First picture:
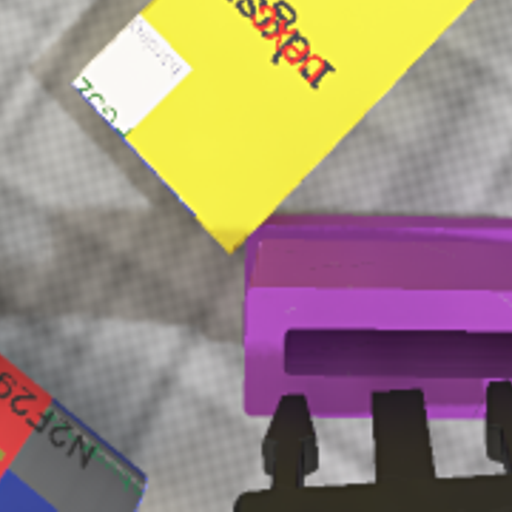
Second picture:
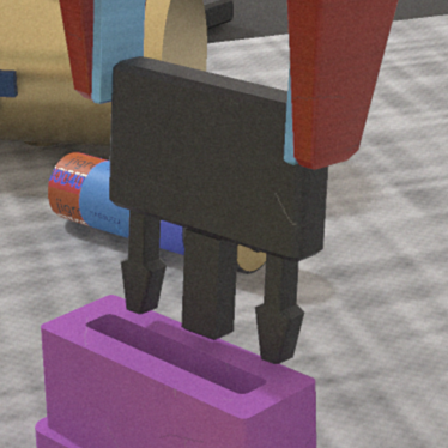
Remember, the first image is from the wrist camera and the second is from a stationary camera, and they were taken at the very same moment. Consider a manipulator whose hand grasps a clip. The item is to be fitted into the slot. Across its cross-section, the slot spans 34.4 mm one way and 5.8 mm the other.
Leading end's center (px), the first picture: [397, 405]
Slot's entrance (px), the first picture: [414, 353]
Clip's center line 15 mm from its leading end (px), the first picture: [407, 497]
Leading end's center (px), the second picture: [207, 332]
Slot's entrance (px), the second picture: [172, 352]
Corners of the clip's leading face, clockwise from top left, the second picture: [124, 309], [143, 301], [295, 356], [276, 365]
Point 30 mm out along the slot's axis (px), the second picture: [164, 165]
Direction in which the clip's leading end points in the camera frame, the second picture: [-0.03, 0.97, 0.26]
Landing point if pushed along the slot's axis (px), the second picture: [207, 344]
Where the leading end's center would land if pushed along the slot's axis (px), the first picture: [396, 396]
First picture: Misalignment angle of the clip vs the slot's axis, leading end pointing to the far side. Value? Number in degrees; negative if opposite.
-6
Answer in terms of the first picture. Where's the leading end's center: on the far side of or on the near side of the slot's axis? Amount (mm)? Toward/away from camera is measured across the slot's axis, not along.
Far side, 4.7 mm
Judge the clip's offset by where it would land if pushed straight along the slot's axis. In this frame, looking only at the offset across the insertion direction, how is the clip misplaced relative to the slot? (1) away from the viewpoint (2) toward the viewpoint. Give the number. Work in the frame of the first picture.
1
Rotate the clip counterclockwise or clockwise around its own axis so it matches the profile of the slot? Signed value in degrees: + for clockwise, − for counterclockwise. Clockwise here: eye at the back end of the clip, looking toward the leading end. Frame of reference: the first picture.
5
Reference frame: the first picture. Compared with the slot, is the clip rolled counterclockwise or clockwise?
Counterclockwise
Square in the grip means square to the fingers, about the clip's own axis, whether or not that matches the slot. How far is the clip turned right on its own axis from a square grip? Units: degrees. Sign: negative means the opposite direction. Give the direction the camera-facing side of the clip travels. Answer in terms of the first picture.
-5
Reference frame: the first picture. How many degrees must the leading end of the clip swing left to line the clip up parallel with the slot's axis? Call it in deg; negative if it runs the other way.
1
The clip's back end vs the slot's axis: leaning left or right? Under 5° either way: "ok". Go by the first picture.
ok
